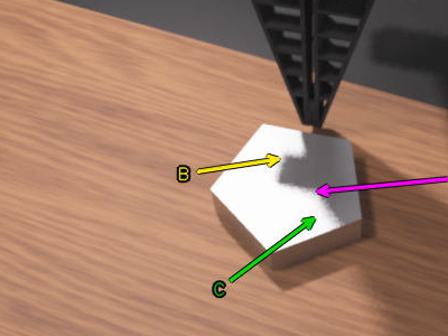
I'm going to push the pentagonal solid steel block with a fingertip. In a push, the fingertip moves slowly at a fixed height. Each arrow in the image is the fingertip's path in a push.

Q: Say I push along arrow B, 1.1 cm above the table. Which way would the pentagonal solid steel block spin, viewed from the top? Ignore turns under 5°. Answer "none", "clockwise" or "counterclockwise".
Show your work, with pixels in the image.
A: The push goes from (198, 171) to (277, 159).
In the image, it goes mostly right.
The center of mass is at (292, 193).
The push's line passes above the center of mass.
Pushing right, above the center of mass, turns it clockwise.
Answer: clockwise
